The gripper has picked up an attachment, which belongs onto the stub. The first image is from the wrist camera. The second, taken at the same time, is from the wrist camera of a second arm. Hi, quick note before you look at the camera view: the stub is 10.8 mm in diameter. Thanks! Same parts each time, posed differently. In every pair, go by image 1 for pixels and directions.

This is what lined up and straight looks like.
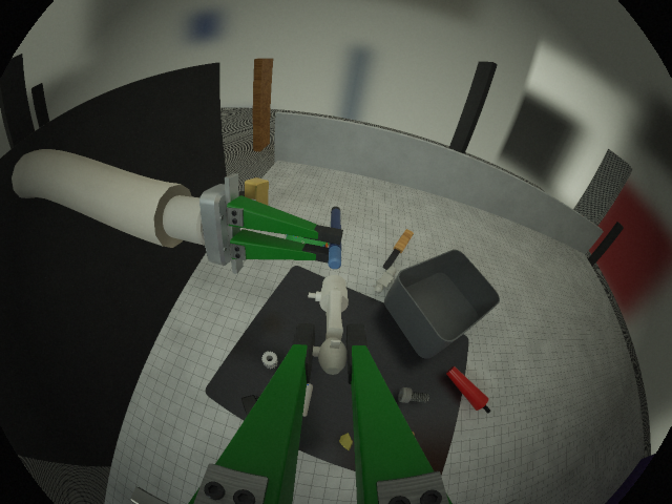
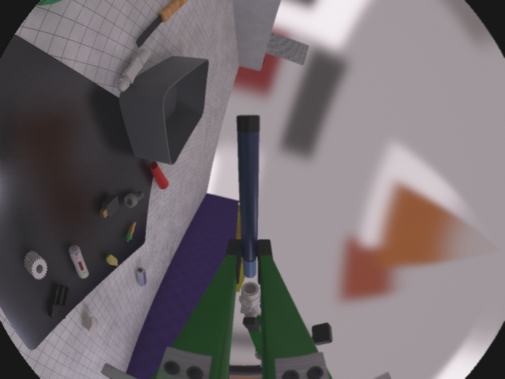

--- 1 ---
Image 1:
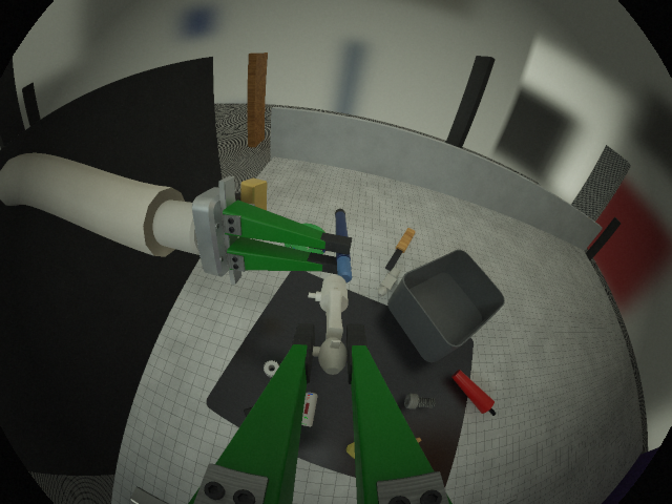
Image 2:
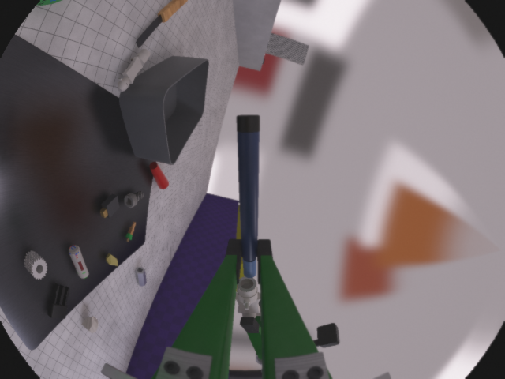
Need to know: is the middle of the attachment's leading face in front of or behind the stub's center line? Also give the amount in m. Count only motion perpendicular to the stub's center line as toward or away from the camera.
0.0011 m behind
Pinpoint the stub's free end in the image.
[344, 278]

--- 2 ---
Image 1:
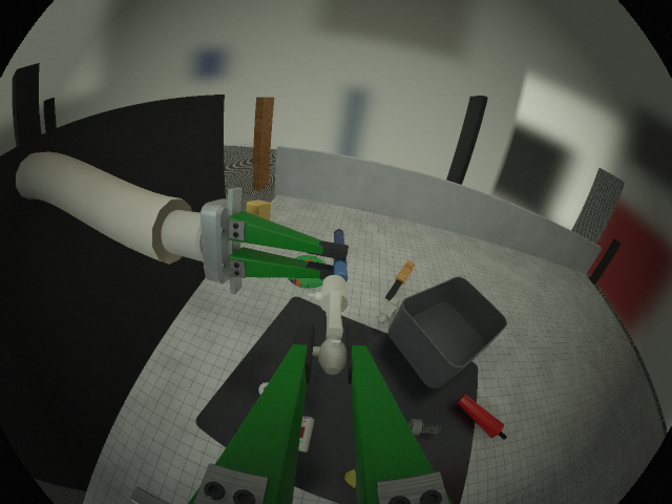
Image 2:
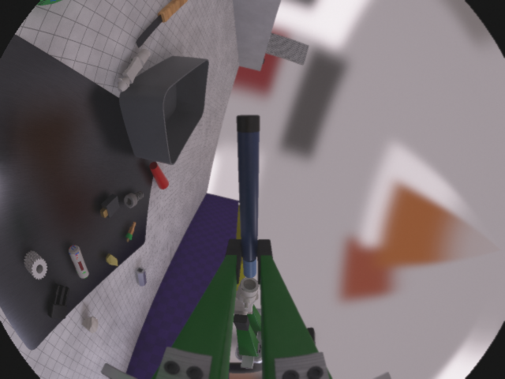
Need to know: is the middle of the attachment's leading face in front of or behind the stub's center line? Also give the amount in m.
0.0007 m in front
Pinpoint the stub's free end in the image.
[341, 279]

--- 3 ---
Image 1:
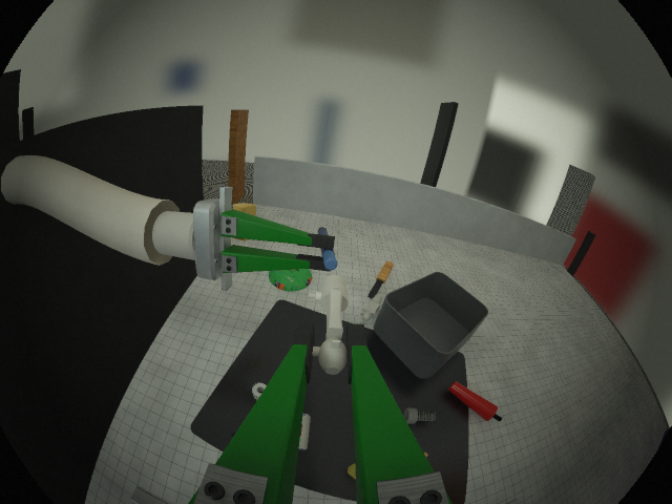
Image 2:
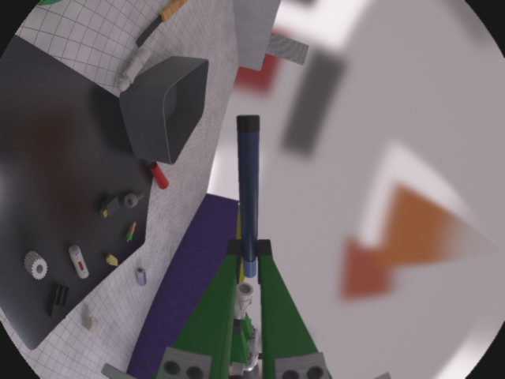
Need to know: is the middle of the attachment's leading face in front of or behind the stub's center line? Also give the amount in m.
0.0050 m behind
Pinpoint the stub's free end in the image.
[331, 264]
